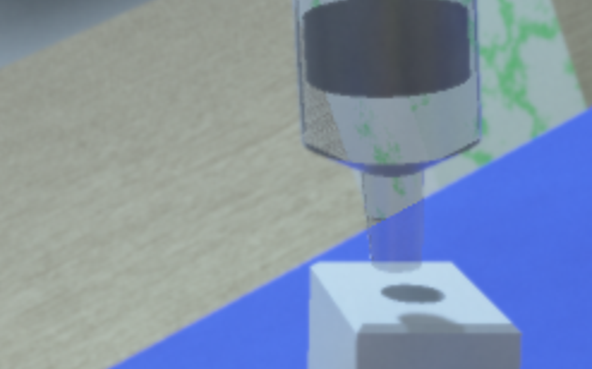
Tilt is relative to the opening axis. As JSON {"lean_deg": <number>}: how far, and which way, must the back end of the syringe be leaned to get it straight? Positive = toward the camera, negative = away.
{"lean_deg": -5.6}

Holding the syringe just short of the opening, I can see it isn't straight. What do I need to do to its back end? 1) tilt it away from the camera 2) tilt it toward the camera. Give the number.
1

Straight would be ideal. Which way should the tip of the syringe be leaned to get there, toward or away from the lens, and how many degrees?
Toward the lens, 5.6°

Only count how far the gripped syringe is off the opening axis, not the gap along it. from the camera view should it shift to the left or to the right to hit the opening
to the right

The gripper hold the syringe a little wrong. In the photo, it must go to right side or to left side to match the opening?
Right side

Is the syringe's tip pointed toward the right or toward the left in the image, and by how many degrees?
Toward the right, 4.1°

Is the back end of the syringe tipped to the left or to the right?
left

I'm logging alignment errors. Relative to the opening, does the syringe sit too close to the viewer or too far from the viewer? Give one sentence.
It sits too close to the viewer.

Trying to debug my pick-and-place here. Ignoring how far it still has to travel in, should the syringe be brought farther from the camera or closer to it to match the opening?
Farther

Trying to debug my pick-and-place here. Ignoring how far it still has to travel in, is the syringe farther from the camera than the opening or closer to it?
Closer
